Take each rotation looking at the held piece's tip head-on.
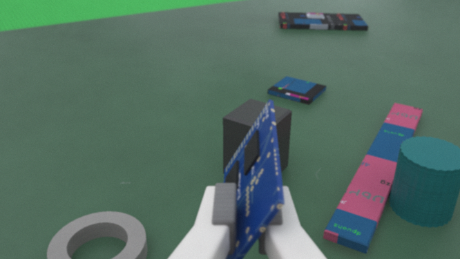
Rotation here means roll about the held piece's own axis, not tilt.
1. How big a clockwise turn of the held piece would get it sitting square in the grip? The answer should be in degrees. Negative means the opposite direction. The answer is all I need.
28.5
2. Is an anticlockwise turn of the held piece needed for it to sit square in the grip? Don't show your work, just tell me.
No
